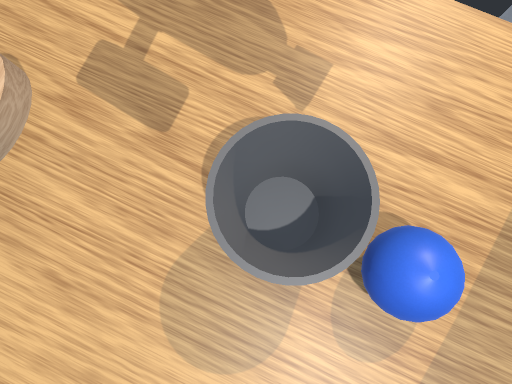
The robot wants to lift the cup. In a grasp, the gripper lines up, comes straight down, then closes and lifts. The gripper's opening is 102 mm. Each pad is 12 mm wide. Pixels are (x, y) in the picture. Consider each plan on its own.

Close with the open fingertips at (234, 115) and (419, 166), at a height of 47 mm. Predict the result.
It slips out as the fingers close.

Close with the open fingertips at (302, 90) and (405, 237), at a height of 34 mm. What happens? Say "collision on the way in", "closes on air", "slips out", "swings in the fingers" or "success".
collision on the way in

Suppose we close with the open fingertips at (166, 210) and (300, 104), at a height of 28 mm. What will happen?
It slips out as the fingers close.

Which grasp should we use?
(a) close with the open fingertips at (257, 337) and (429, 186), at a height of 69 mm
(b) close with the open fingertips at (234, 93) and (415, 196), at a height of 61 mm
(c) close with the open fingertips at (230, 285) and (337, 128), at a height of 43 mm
(c)

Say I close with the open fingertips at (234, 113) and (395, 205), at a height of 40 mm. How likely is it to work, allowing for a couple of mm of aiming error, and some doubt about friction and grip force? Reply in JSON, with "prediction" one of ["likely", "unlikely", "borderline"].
{"prediction": "borderline"}
